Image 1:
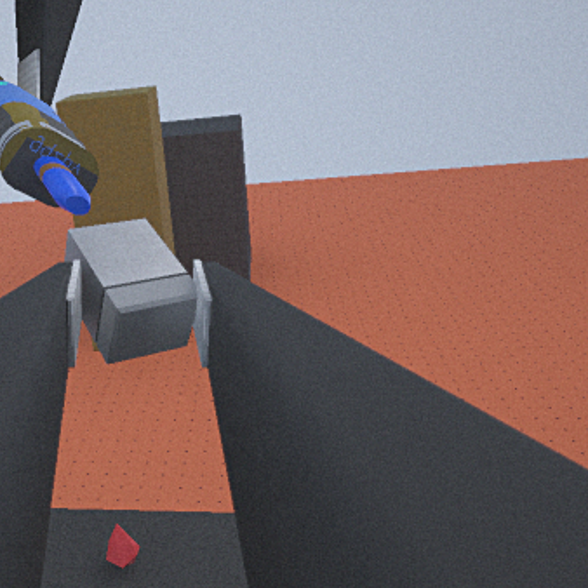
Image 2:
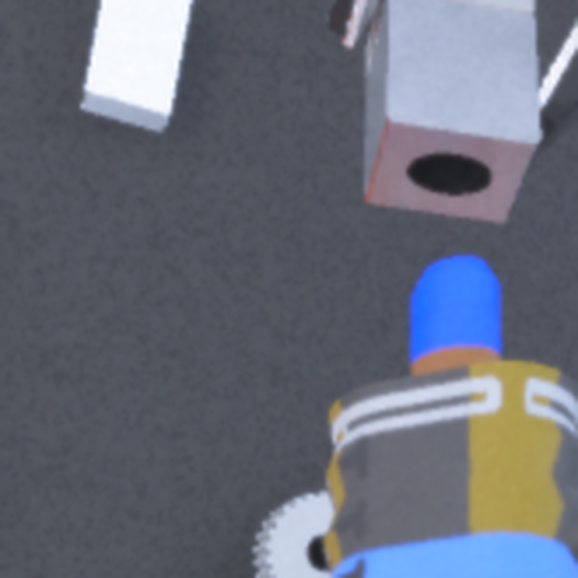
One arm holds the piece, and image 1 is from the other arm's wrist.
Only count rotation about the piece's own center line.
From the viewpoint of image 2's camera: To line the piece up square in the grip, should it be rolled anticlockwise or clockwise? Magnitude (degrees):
20 deg clockwise
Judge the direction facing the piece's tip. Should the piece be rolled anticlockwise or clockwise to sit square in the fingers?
anticlockwise
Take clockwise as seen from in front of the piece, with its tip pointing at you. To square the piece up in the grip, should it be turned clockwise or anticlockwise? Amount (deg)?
20 deg anticlockwise
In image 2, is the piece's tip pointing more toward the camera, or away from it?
away
